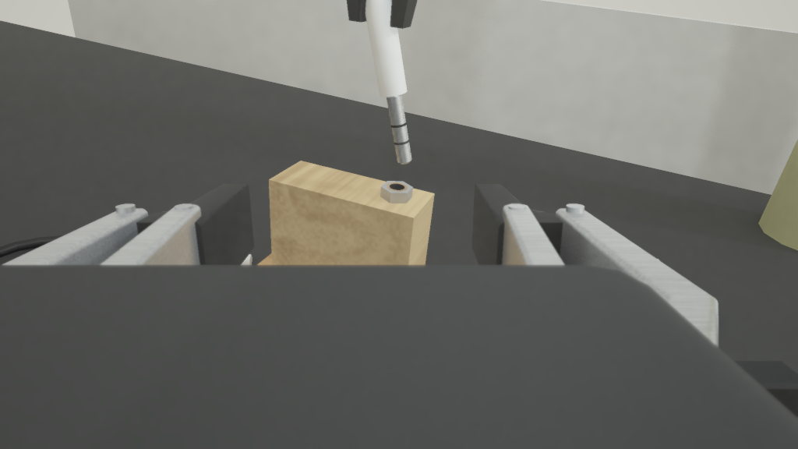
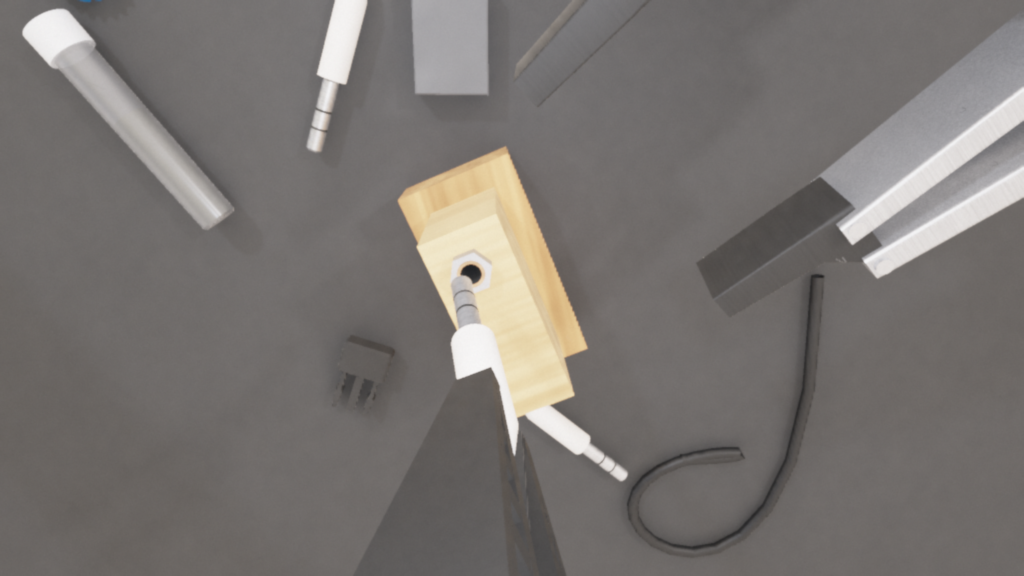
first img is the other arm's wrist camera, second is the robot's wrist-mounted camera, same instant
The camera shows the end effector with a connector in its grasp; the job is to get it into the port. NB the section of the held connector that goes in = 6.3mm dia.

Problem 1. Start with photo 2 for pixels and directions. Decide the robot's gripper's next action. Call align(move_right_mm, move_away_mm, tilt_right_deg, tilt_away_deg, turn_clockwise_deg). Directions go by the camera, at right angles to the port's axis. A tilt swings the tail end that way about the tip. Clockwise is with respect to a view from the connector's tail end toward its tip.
align(2.8, 0.5, -10, -11, 0)
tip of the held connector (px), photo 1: x=404, y=162
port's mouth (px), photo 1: x=397, y=186
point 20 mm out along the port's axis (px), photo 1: x=401, y=143
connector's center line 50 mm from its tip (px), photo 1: x=384, y=42
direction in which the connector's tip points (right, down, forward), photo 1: [0.16, 0.88, 0.44]
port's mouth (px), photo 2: x=471, y=274
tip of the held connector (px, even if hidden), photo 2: x=460, y=283
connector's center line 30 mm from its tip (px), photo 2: x=473, y=342
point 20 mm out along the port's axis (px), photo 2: x=469, y=295
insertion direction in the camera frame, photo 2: [-0.04, -0.33, 0.94]
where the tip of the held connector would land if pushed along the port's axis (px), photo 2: x=462, y=272
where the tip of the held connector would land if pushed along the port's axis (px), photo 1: x=402, y=186
